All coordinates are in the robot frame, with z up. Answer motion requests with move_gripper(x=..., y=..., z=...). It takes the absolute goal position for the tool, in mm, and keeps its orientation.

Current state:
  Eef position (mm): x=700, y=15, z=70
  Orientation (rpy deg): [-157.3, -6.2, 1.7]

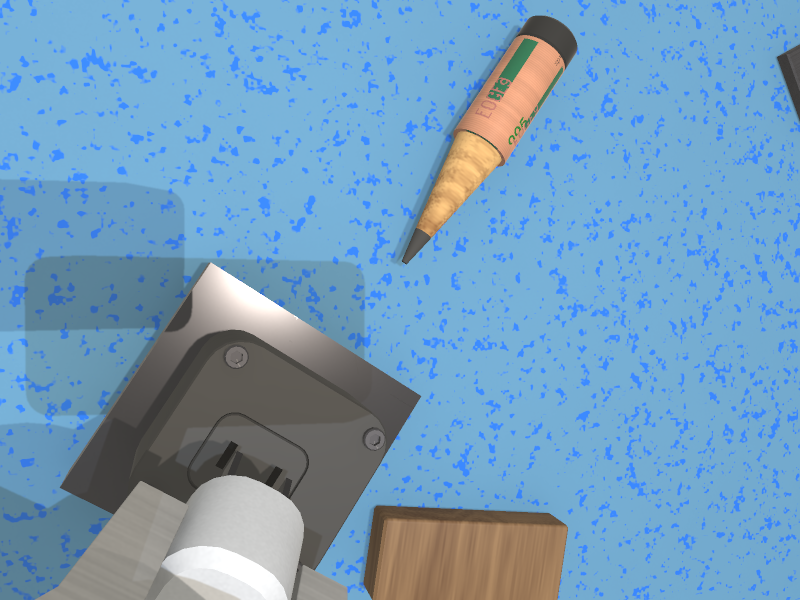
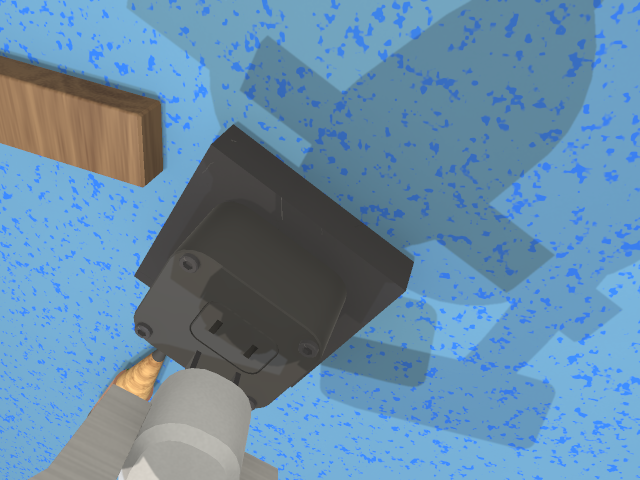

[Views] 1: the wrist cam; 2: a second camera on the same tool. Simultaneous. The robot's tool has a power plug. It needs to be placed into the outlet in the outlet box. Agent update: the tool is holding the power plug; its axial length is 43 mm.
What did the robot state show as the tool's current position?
x=700, y=15, z=70
